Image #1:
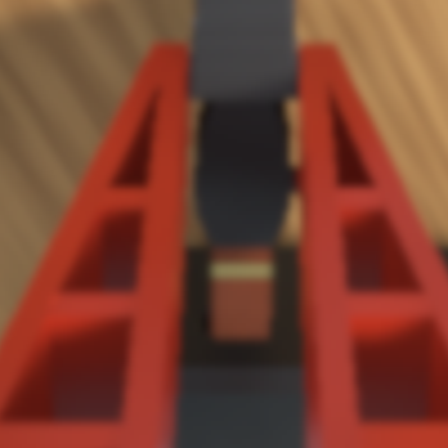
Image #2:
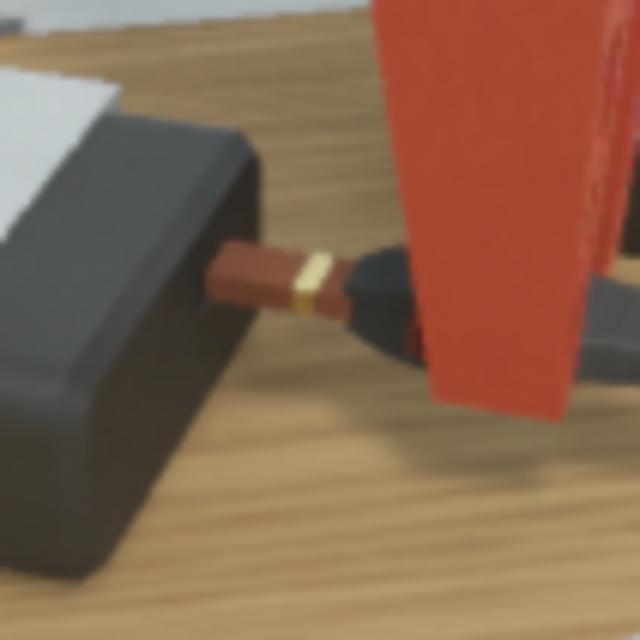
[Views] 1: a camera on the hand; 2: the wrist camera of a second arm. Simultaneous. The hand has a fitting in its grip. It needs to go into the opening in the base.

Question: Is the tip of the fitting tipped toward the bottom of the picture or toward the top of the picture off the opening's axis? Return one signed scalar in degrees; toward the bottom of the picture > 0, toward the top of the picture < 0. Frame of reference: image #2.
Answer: 0
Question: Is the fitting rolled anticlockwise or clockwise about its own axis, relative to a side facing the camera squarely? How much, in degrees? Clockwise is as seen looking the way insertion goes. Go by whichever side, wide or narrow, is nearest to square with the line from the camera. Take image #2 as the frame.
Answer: Unclear from this view: somewhere between 21° anticlockwise and 64° anticlockwise. I'd look again from closer, or from another side.
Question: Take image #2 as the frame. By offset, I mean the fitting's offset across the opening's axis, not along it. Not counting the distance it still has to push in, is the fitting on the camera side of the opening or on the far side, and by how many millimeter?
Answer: On the camera side, 2 mm.
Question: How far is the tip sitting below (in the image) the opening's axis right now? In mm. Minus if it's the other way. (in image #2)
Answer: -2
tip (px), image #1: (241, 328)
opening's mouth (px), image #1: (230, 320)
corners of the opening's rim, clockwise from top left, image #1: (201, 309), (259, 309), (259, 330), (200, 330)
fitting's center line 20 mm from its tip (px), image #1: (243, 167)
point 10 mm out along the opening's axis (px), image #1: (230, 242)
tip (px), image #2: (217, 269)
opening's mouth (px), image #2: (208, 285)
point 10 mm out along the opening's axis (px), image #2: (320, 304)
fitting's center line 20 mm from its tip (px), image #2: (447, 306)
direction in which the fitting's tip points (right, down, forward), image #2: [-0.96, -0.16, 0.24]
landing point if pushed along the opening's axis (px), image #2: (202, 266)
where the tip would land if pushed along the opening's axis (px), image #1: (241, 338)
